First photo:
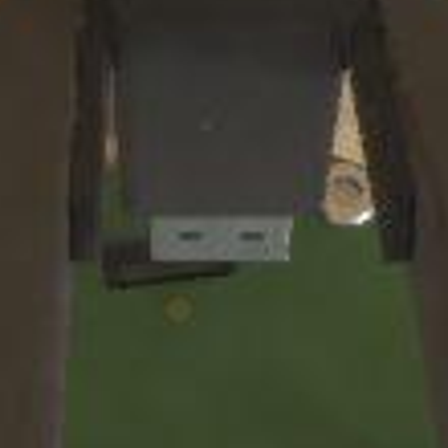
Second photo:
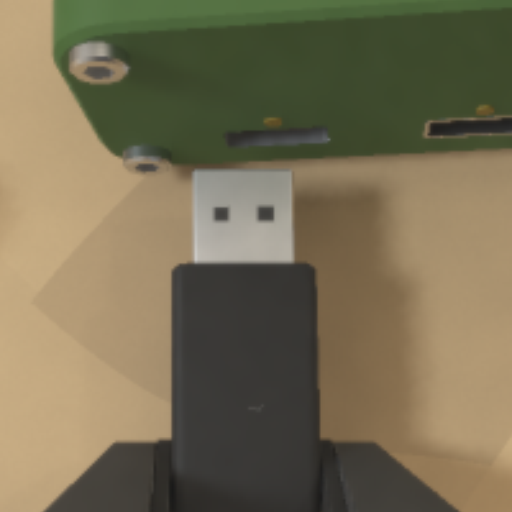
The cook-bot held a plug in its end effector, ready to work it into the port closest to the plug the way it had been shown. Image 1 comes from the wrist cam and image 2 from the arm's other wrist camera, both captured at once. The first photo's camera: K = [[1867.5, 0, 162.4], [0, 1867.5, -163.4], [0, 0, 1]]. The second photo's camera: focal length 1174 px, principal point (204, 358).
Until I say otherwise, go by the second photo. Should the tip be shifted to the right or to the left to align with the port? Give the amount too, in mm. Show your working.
Tip at (242, 174), port at (276, 137)
Gap along the axis ≈ 5.0 mm
Pushed straight in, it lands at (241, 136)
Its miss has a component of 34.6 px to the left
Scale that way ≈ 8.13 px/mm
Offset = 34.6 / 8.13 = 4.3 mm
Answer: Right, 4.3 mm
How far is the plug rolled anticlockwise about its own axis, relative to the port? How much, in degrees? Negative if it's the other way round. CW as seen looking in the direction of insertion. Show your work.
Across its tip, its midline runs from (193, 175) to (291, 174)
Matched to the port, that would run from (193, 177) to (291, 172)
So it's rolled about 7° clockwise
Answer: -7
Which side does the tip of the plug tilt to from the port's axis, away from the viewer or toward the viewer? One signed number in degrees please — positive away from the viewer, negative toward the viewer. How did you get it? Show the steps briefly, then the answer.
If it were straight, the plug would be seen about 70° from end-on
It's seen about 70° from end-on
Its rear end leans 70 - 70 = 0°
Answer: 0
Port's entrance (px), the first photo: (171, 255)
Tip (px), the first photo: (218, 237)
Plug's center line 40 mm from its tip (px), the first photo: (229, 16)
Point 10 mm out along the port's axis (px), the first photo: (170, 211)
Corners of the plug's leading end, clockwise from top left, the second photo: (192, 168), (292, 168), (290, 180), (193, 181)
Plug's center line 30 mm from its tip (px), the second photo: (245, 418)
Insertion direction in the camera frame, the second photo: [-0.01, -0.98, 0.19]
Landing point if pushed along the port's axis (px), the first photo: (217, 258)
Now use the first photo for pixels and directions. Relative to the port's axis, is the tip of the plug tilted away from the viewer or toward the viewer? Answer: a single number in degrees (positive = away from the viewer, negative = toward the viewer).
0
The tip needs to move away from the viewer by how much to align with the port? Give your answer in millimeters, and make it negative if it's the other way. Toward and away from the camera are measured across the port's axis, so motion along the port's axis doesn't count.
0.2
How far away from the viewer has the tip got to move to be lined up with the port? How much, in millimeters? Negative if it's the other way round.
0.2
